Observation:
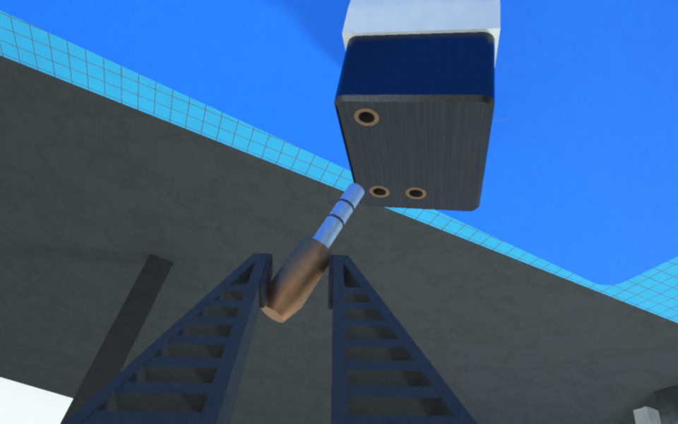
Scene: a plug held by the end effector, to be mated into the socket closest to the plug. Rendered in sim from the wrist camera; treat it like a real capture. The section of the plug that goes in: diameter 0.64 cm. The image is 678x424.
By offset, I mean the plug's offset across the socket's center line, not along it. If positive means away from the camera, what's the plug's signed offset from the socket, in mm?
-3.0 mm
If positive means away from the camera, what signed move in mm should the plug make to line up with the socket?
+3.0 mm
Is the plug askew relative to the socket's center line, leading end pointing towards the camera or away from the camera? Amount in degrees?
away, 5°
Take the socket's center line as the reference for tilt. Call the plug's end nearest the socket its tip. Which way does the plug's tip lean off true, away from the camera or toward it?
Away
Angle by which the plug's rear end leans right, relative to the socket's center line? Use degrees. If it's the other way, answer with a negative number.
-19
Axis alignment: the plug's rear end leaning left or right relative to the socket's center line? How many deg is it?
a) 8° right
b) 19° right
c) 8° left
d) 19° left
d
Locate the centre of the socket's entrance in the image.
(366, 117)
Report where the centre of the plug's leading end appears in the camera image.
(357, 187)
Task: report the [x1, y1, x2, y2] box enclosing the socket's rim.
[358, 111, 374, 122]
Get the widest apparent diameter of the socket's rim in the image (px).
17 px
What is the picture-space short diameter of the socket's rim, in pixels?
11 px
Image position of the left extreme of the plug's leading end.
(352, 185)
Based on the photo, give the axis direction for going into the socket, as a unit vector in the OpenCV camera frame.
[0.16, -0.85, 0.50]
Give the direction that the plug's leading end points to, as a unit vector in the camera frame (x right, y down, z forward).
[0.48, -0.71, 0.53]
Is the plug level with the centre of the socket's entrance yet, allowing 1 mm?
no
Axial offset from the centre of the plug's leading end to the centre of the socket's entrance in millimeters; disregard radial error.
36.3 mm
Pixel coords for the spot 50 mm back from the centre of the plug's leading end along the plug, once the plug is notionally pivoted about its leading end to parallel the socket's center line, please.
(334, 320)
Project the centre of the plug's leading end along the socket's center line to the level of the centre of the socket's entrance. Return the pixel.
(370, 112)
